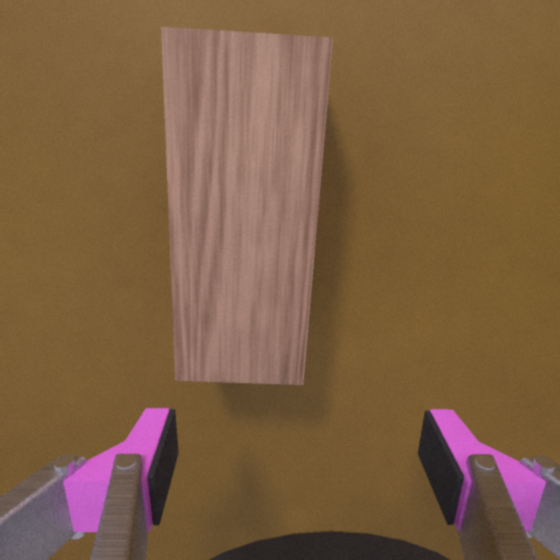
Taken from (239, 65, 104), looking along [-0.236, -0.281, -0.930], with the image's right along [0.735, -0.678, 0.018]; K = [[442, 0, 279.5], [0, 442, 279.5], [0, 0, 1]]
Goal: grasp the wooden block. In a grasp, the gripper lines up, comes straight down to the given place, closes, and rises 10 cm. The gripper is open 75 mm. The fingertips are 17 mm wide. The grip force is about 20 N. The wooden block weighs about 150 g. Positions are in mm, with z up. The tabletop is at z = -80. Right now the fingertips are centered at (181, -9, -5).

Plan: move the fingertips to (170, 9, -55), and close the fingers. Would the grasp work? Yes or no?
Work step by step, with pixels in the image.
Open fingertips: (149, 336) and (333, 338)
Their height above the table: 25 mm
Way in: clear.
The fingers overlap it by 25 mm from their tips.
Width at the pads: 45 mm
Once gripped, the pads press on it head-on.
Weight: about 150 g
Center of mass: (247, 214), 52 mm horizontally from the middle of where it's gripped
The pads can hold that.
Answer: Yes
